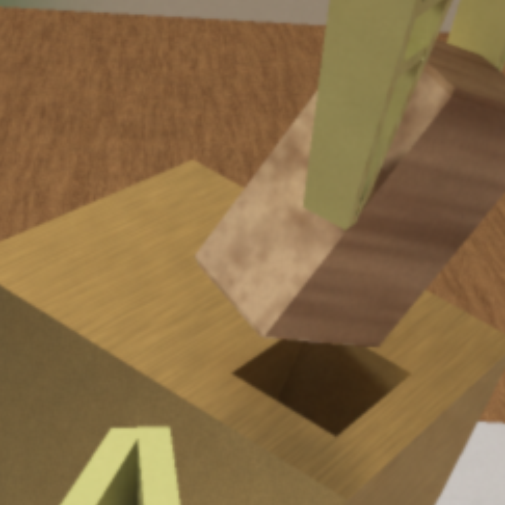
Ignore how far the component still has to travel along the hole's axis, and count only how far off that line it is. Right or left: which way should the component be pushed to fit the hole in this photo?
It should be pushed to the right.

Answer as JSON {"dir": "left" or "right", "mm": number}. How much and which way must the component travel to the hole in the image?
{"dir": "right", "mm": 9.5}

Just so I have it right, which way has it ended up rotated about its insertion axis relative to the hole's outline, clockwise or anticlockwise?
Clockwise

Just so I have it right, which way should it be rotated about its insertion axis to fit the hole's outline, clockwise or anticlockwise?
Anticlockwise

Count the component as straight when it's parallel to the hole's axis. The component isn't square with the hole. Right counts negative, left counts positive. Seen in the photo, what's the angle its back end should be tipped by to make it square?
13°

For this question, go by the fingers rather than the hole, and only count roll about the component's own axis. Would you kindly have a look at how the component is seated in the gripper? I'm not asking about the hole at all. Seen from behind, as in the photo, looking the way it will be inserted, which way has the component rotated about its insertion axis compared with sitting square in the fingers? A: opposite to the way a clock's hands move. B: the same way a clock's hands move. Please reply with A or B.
B

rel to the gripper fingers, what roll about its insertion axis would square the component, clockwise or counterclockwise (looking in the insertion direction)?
counterclockwise

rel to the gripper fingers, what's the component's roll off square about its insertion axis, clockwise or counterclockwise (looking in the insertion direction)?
clockwise

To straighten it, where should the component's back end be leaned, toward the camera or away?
It should be leaned toward the camera.

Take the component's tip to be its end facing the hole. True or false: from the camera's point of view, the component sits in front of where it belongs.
True

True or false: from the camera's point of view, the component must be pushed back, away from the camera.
True
